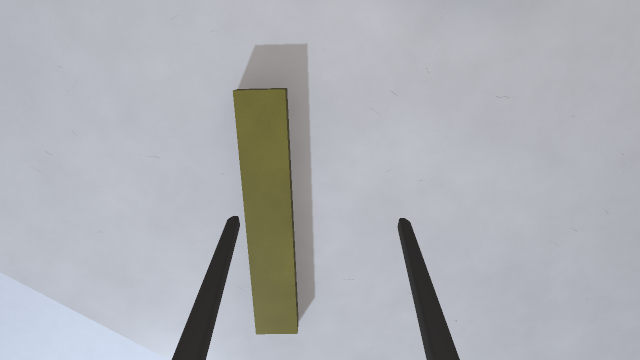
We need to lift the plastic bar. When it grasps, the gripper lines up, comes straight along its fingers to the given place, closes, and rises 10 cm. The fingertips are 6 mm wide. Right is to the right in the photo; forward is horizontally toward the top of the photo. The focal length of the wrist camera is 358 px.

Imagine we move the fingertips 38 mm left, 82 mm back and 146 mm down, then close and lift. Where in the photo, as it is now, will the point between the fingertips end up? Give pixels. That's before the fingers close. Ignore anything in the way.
(271, 239)

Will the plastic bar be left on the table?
No

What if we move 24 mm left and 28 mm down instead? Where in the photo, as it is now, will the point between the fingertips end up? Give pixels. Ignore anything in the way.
(256, 190)

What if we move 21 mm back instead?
(318, 281)
